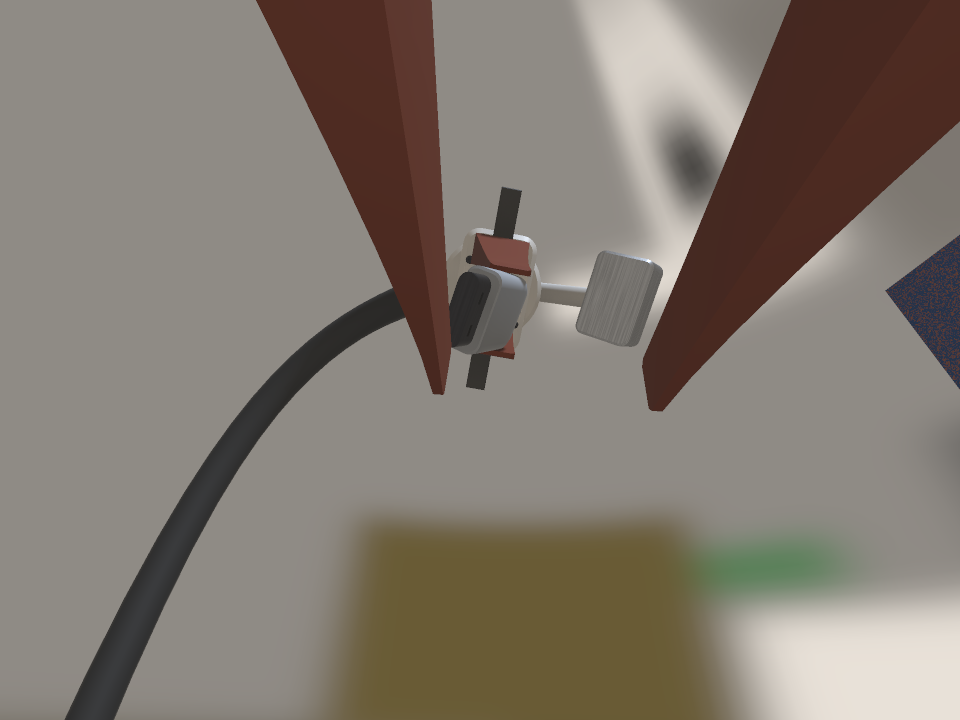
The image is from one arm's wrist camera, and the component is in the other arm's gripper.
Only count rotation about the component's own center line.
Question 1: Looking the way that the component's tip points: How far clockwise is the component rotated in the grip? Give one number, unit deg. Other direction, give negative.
-10

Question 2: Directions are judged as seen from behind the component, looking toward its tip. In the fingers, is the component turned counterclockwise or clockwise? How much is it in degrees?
10 deg counterclockwise

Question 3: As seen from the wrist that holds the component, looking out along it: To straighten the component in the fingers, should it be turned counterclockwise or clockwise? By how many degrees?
10 deg clockwise
